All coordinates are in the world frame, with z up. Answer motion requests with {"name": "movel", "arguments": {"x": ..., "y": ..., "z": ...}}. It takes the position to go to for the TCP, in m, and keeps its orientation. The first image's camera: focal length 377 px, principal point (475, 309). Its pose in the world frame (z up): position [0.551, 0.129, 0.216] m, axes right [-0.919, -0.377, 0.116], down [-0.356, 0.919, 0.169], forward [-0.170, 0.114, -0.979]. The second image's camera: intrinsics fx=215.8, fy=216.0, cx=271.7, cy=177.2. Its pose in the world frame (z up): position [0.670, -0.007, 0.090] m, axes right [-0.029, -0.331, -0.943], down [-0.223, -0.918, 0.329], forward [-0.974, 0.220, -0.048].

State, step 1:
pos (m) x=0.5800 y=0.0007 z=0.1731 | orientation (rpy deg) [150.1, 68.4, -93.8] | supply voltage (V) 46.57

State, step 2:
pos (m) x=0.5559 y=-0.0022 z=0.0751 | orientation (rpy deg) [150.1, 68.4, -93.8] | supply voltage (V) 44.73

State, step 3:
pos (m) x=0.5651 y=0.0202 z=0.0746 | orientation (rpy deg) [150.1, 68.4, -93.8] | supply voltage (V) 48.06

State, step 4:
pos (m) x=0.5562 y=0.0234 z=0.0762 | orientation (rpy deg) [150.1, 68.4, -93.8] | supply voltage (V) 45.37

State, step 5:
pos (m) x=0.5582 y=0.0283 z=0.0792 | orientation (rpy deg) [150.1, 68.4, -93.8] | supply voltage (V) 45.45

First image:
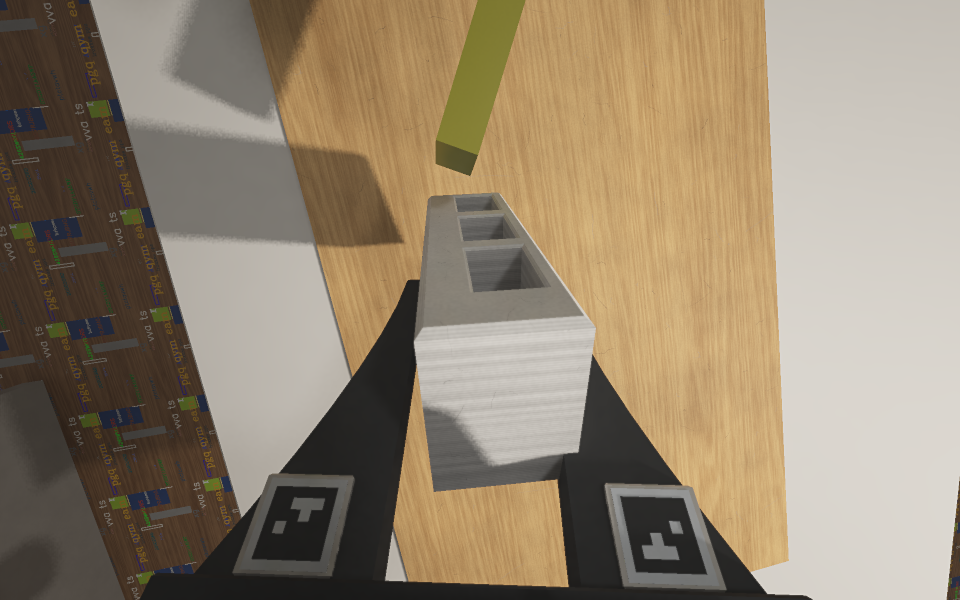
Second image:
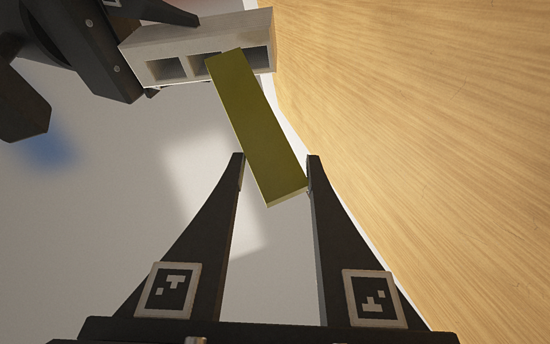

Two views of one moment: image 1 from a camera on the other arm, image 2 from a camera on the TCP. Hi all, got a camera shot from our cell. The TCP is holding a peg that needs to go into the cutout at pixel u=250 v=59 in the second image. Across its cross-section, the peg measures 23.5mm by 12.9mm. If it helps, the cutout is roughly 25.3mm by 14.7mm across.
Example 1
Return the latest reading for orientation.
[150.1, 68.4, -93.8]

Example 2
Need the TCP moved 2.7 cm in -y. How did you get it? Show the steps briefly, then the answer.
Now at x=0.5582 y=0.0283 z=0.0792
Move by x=0.0000 y=-0.0270 z=0.0000
x: 0.5582 + 0.0000 = 0.5582
y: 0.0283 - 0.0270 = 0.0013
z: 0.0792 + 0.0000 = 0.0792
Final answer: {"name": "movel", "arguments": {"x": 0.5582, "y": 0.0013, "z": 0.0792}}

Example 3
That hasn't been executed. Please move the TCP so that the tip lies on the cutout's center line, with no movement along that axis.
{"name": "movel", "arguments": {"x": 0.5528, "y": 0.0209, "z": 0.0666}}
